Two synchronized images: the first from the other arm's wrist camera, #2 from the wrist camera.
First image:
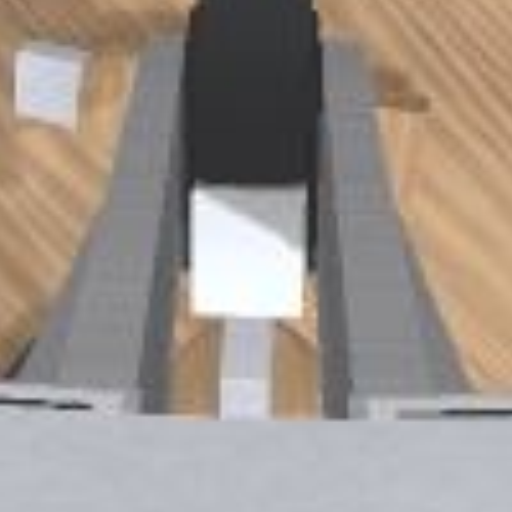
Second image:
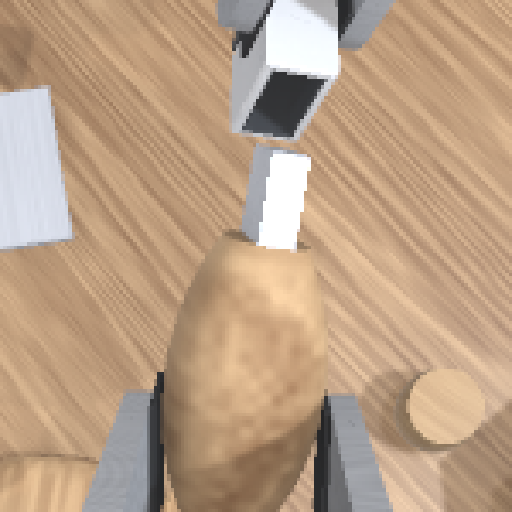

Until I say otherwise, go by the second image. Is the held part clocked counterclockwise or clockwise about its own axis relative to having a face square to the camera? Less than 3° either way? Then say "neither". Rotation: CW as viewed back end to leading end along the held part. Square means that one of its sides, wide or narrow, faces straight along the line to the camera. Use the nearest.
Clockwise
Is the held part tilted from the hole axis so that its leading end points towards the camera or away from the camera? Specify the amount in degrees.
32° towards
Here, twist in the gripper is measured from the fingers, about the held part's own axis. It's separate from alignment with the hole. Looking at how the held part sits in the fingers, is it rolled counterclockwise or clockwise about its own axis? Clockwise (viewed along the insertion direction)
Clockwise
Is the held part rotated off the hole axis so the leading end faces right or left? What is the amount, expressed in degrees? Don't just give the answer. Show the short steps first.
Leading end at [281, 149]
50 mm back along its center line: [224, 488]
If it were straight, that would be at [278, 510]
The difference has a component of 59.8 px left
At about 7.68 px/mm, that's 59.8 / 7.68 = 7.8 mm
Its back end leans asin(7.8 / 50) = 9° that way, so its leading end points right
Answer: 9° right
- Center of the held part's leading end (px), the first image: [248, 323]
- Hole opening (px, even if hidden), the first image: [247, 273]
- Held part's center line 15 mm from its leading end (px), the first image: [247, 384]
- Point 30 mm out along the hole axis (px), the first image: [241, 511]
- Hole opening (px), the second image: [282, 105]
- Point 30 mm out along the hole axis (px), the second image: [281, 305]
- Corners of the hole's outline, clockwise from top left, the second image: [274, 72], [323, 80], [289, 136], [243, 129]
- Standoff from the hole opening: 6.5 mm
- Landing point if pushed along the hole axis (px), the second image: [281, 110]
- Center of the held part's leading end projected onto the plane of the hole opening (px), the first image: [250, 269]
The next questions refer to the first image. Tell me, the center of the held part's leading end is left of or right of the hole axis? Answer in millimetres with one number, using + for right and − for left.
0.2
